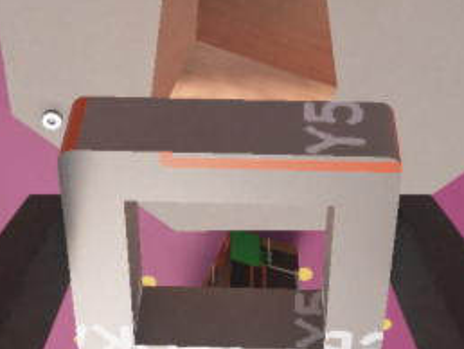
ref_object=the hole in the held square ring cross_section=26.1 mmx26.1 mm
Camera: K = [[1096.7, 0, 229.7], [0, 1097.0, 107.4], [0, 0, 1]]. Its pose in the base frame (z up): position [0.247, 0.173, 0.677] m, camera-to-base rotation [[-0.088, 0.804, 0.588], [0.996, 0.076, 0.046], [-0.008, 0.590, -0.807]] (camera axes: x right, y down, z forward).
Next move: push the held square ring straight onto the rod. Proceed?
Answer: Not yet. Turn the held square ring 22° clockwise, as seen from its back end. Then push it straight on.

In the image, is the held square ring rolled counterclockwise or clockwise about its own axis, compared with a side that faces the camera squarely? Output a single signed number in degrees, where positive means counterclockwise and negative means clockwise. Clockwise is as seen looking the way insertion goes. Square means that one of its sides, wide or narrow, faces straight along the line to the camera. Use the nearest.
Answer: 2

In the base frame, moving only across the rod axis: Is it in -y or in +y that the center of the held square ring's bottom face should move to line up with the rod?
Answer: +y

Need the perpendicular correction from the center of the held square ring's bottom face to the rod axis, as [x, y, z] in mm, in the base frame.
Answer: [-0.9, 0.8, 0.0]

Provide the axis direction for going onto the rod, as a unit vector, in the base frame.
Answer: [0.00, 0.00, -1.00]
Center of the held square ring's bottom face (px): (232, 220)
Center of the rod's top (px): (238, 121)
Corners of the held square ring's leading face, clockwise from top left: (70, 94), (395, 101), (370, 328), (93, 321)
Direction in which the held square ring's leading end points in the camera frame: [0.04, -0.58, 0.81]
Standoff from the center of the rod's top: 22 mm
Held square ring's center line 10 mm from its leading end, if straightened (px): (231, 271)
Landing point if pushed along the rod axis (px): (233, 126)
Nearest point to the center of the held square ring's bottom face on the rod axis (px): (238, 215)
